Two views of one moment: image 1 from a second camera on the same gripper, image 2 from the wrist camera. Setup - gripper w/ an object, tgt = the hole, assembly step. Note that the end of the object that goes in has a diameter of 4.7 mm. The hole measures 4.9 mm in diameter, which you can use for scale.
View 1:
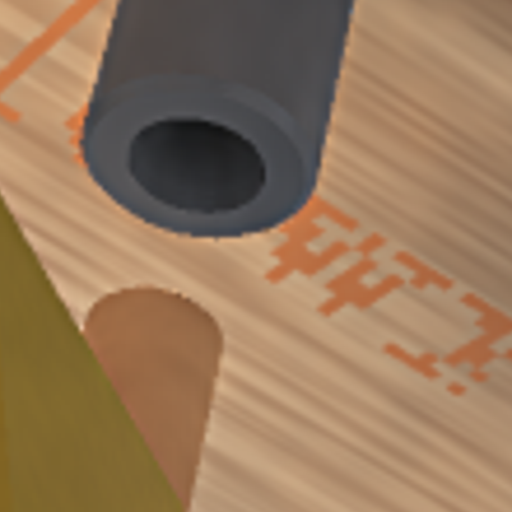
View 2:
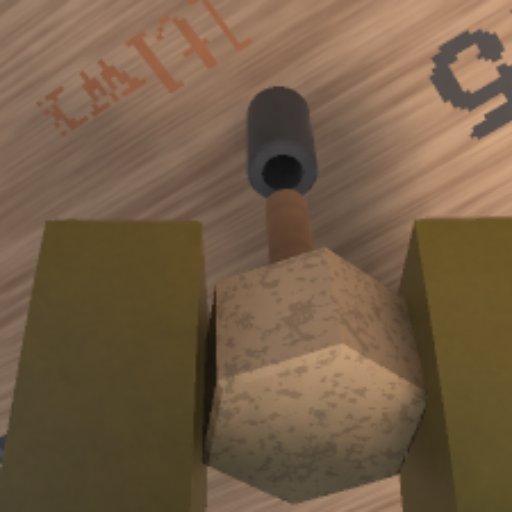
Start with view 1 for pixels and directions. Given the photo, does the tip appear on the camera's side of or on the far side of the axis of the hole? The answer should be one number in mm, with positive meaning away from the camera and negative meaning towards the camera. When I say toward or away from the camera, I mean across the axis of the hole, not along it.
0.0
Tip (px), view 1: (156, 324)
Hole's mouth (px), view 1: (195, 166)
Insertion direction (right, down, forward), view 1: [0.27, -0.77, 0.58]
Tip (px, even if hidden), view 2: (285, 204)
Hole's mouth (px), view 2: (282, 172)
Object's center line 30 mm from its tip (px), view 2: (310, 402)
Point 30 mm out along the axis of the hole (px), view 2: (295, 338)
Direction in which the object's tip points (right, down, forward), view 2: [-0.03, -0.48, 0.88]
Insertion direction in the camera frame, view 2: [0.00, -0.46, 0.89]
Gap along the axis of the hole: 7.3 mm
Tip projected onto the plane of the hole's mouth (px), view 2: (282, 172)
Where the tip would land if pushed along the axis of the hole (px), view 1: (195, 166)
